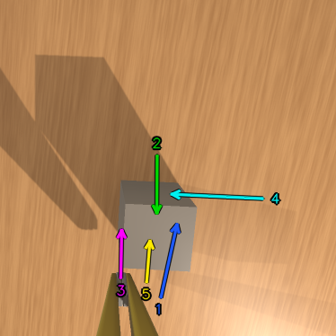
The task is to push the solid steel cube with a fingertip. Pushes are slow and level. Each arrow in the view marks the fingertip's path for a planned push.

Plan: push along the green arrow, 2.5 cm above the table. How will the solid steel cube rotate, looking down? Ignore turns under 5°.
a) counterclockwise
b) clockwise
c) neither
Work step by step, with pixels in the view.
The push goes from (157, 155) to (156, 212).
In the view, it goes mostly down.
The center of mass is at (152, 221). Projected to the push's height, it's at (156, 232).
The push's line passes through the center of mass.
Pushing down, through the center of mass, slides it with almost no turn.
Answer: c
